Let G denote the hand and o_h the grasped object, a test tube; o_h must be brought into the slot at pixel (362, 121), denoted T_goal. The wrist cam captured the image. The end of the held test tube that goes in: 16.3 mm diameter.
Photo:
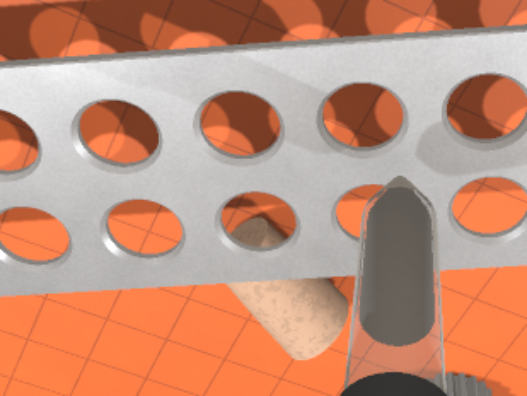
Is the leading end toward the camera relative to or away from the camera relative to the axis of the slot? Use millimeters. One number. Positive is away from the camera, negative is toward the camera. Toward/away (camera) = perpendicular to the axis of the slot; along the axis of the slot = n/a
+9.3
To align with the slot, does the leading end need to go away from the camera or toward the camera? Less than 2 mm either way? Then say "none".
Toward
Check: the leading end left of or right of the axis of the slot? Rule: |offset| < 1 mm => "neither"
Right
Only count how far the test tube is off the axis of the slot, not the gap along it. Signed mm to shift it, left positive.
9.2 mm
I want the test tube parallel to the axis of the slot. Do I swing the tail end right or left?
Right
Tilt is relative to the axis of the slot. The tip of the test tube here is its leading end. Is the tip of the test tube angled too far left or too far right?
Too far right
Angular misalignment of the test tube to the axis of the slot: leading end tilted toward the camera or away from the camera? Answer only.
Away
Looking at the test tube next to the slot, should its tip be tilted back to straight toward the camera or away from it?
Its tip should be tilted back toward the camera.
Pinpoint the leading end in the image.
(400, 183)
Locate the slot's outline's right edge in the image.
(403, 121)
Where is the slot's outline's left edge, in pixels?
(321, 120)
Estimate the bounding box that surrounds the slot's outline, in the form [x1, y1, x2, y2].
[321, 86, 403, 154]
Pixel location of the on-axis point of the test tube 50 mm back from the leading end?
(396, 337)
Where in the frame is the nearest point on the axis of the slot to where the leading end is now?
(361, 150)
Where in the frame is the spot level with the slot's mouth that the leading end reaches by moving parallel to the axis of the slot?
(399, 153)
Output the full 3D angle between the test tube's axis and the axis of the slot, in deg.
7°
